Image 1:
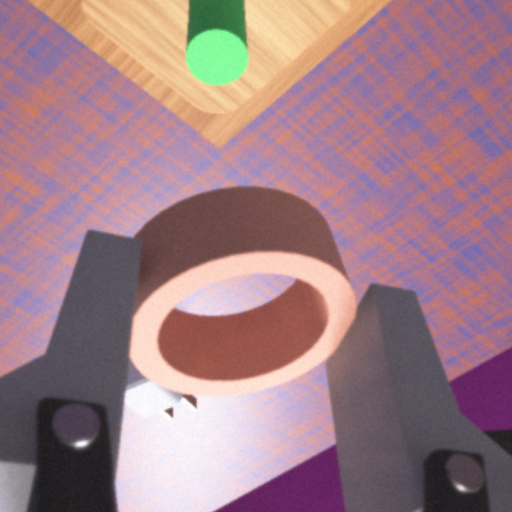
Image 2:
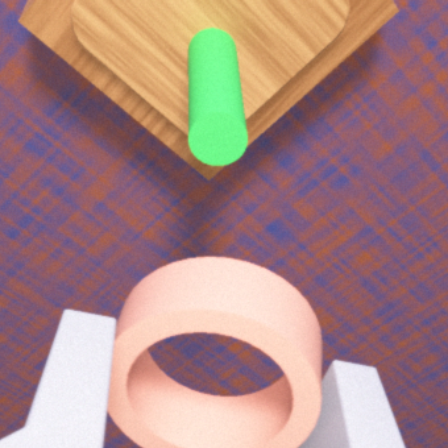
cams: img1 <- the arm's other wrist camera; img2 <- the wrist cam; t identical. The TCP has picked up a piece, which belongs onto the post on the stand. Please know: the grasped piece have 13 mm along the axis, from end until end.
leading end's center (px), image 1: x=229, y=264
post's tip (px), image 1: x=217, y=58
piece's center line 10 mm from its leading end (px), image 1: x=241, y=314
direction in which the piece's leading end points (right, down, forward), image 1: [-0.22, -0.71, 0.67]
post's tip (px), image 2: x=218, y=139
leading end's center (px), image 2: x=220, y=341
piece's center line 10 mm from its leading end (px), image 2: x=212, y=382
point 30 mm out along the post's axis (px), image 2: x=223, y=214
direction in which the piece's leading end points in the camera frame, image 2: [0.09, -0.61, 0.79]
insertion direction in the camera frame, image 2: [-0.07, -0.67, 0.74]
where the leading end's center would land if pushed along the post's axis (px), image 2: x=210, y=142
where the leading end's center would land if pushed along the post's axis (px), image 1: x=225, y=55
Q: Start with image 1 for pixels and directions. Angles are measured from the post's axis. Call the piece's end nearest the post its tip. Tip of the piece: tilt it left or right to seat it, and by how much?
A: Right by 9°
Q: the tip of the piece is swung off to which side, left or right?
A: left
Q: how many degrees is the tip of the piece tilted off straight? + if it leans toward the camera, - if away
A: +4°
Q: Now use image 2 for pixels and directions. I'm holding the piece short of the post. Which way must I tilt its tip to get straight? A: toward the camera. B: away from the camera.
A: A
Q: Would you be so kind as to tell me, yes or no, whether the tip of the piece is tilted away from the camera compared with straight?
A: Yes
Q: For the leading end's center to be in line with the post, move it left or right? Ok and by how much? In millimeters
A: right, 1.8 mm
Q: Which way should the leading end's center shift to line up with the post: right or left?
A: right
